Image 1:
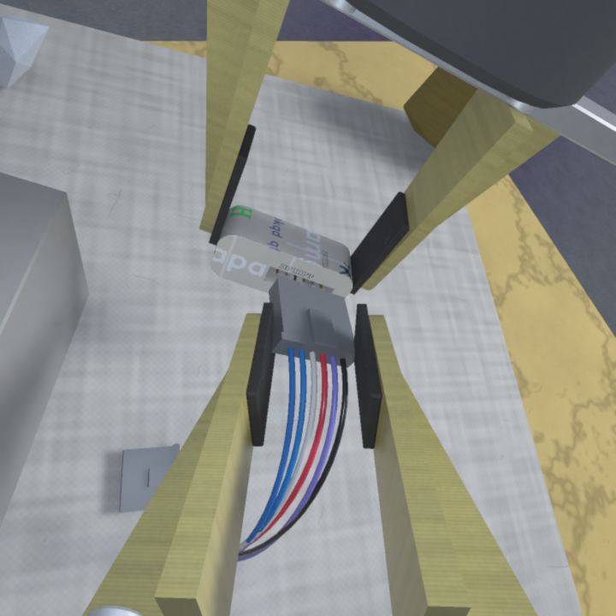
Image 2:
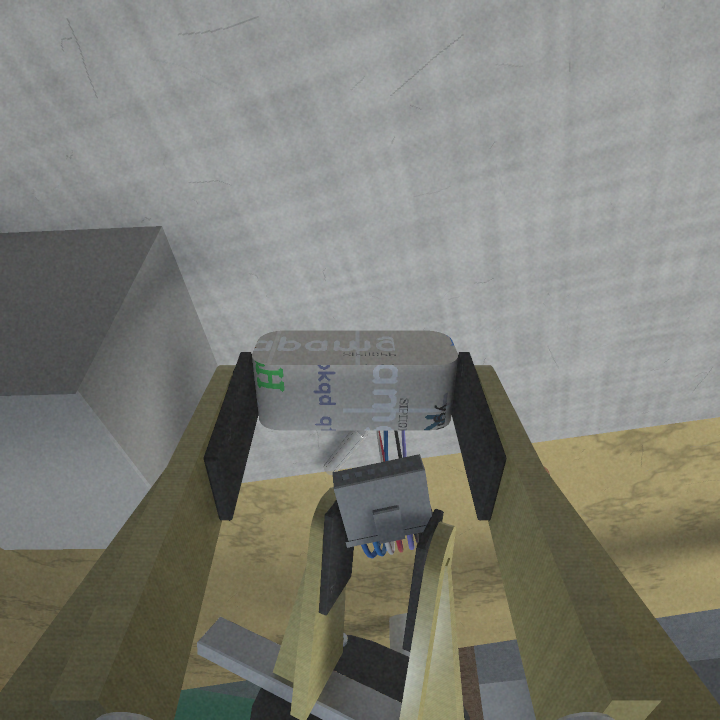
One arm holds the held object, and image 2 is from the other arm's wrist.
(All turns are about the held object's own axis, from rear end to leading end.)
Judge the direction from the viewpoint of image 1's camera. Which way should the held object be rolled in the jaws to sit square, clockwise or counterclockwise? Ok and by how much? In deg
30 deg counterclockwise
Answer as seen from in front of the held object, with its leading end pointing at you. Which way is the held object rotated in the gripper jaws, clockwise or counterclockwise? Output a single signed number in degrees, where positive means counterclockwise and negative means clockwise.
30
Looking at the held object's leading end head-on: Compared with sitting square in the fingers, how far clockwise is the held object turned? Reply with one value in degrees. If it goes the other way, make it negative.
-30
